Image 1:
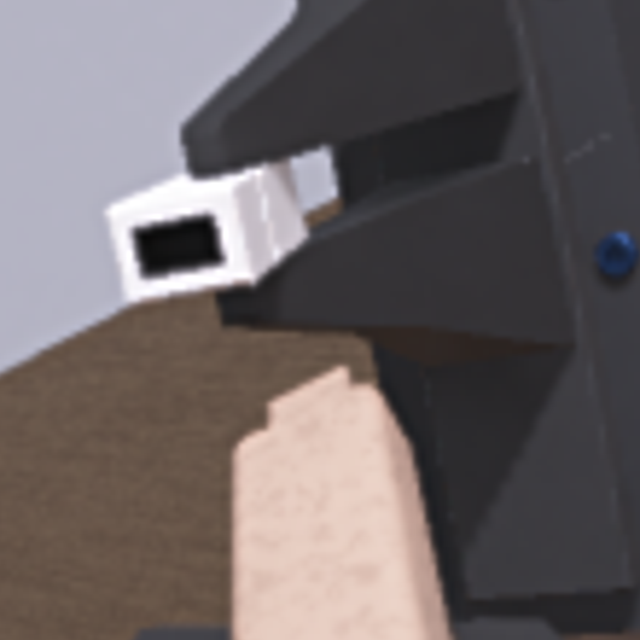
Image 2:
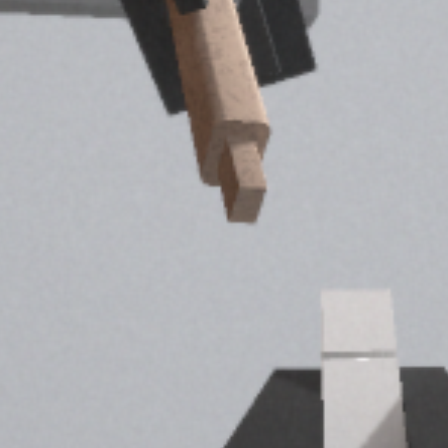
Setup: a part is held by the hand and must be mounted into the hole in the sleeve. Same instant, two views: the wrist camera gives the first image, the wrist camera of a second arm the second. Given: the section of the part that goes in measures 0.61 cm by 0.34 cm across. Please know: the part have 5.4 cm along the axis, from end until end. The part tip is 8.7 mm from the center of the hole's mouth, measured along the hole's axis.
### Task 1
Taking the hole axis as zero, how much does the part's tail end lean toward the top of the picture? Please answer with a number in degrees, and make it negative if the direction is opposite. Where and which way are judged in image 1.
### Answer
-11

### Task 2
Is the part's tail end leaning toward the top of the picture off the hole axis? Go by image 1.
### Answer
No

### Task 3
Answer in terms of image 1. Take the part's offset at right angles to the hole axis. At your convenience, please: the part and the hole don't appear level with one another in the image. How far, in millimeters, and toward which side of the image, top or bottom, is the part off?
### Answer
Toward the bottom, 9.8 mm

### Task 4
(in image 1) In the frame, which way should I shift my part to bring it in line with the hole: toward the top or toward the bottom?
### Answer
top

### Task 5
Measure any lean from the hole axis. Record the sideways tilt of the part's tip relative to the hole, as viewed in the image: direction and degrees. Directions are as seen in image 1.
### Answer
Left, 12°

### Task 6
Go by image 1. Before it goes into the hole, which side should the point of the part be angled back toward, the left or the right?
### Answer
It should be angled back toward the right.

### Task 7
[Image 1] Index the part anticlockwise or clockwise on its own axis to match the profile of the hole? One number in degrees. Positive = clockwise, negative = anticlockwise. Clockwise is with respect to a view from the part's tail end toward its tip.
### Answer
+15

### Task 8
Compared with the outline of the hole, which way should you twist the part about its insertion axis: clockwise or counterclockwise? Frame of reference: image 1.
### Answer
Twist it clockwise.

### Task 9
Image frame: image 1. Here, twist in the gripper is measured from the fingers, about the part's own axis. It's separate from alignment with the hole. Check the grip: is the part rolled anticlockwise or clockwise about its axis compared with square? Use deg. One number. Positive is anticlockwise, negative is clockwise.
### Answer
+28
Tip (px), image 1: (317, 402)
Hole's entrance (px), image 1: (177, 246)
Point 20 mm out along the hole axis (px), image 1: (104, 289)
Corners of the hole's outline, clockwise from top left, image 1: (131, 229), (213, 213), (224, 263), (142, 279)
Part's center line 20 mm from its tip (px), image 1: (330, 535)
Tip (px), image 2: (247, 205)
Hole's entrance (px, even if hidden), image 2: (354, 319)
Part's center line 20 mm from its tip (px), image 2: (221, 98)
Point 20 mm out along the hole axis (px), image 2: (348, 214)
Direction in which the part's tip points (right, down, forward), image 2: [0.22, 0.60, -0.77]
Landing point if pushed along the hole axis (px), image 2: (243, 254)
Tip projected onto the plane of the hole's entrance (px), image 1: (335, 376)
